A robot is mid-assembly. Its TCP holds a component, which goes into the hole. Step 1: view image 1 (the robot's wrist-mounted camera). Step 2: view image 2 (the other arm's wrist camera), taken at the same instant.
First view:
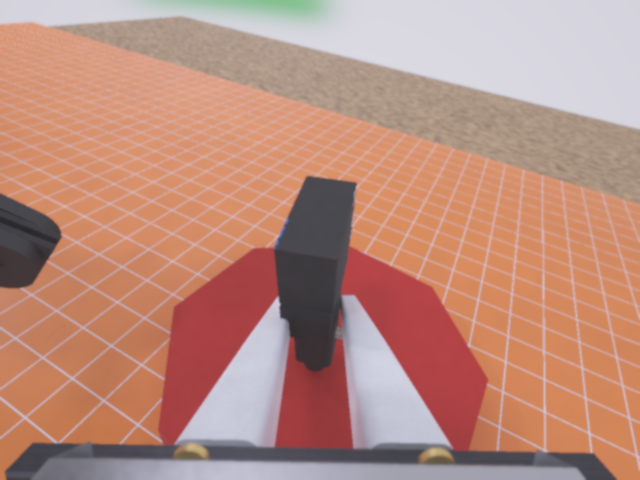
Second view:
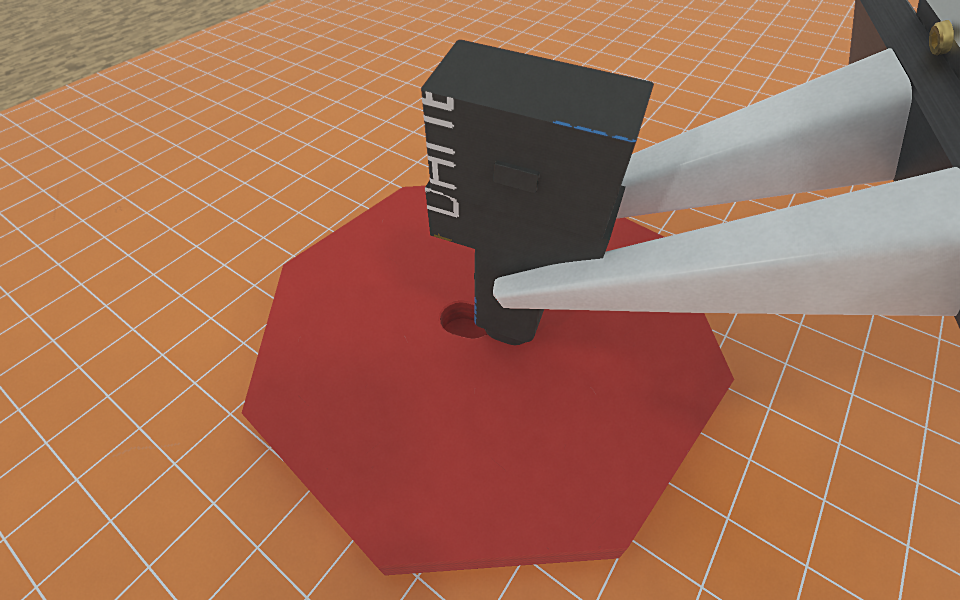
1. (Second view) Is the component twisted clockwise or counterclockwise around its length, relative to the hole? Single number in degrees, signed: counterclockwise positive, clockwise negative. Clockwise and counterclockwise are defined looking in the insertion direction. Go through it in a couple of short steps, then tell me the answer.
Across its tip, its midline runs from (486, 321) to (529, 335)
Matched to the hole, that would run from (486, 321) to (530, 335)
So it's rolled about 2° clockwise
Final answer: -2

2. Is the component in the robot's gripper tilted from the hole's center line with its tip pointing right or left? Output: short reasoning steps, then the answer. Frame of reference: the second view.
Tip at (507, 328)
50 mm back along its center line: (522, 209)
If it were straight, that would be at (511, 191)
The difference has a component of 10.3 px right
At about 4.7 px/mm, that's 10.3 / 4.7 = 2.2 mm
Its upper end leans asin(2.2 / 50) = 3° that way, so its tip points left
Final answer: left

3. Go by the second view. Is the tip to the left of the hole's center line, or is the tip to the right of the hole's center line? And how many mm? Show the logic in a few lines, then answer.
Tip at (507, 328), hole at (466, 319)
Gap along the axis ≈ 0.9 mm
Pushed straight in, it lands at (507, 330)
Its miss has a component of 40.8 px right
Scale that way ≈ 3.32 px/mm
Offset = 40.8 / 3.32 = 12.3 mm
Final answer: right, 12.3 mm

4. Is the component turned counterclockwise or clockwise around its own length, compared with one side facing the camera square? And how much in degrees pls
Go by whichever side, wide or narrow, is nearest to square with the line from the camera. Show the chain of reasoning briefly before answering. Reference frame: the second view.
Across its tip, its midline runs from (486, 321) to (529, 335)
Square to the camera, that would run from (485, 325) to (530, 331)
So it's rolled about 13° clockwise
Final answer: clockwise, 13°

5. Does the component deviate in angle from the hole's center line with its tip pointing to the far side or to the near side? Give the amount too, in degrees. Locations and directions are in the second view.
far side, 7°

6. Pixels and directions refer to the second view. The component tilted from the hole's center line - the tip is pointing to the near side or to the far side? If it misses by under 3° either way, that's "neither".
far side

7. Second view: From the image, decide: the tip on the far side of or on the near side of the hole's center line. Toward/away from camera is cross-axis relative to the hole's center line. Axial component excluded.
near side

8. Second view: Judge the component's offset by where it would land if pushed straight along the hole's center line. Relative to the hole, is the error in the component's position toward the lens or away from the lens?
Toward the lens

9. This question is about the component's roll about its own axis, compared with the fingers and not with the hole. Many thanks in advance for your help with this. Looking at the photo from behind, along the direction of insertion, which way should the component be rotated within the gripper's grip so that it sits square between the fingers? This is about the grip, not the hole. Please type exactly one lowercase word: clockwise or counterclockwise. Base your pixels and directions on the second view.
counterclockwise

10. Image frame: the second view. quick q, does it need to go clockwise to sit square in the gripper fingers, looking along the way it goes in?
no

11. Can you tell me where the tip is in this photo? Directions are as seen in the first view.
(316, 356)

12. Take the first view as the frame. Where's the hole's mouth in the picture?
(322, 333)

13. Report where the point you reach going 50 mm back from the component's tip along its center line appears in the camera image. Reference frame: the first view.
(318, 278)

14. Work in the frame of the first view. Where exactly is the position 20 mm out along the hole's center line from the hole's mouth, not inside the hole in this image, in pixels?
(328, 304)

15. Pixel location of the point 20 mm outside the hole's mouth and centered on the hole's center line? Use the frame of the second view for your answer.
(462, 274)

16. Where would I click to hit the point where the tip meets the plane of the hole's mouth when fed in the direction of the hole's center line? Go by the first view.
(316, 357)
